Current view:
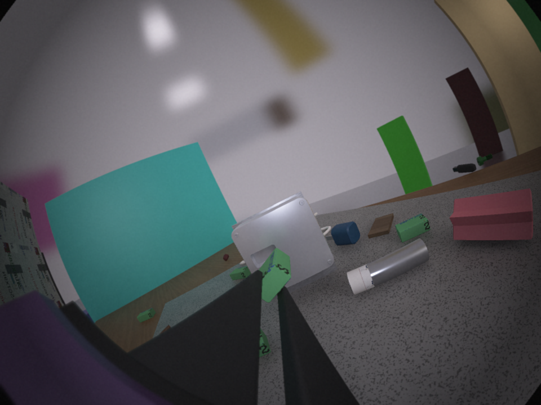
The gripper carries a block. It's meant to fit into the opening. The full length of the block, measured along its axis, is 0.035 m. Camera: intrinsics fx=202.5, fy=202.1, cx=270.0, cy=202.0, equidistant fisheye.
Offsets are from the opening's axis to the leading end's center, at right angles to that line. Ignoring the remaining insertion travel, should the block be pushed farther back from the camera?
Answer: Yes.
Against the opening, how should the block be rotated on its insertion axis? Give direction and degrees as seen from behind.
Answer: Clockwise 28°
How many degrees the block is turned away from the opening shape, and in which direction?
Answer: 28° counterclockwise
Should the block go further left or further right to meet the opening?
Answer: left
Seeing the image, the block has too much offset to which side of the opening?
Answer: The right
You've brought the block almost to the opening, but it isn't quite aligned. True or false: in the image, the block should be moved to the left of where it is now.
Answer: True
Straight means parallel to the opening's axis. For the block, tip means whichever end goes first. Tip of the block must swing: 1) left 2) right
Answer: 1
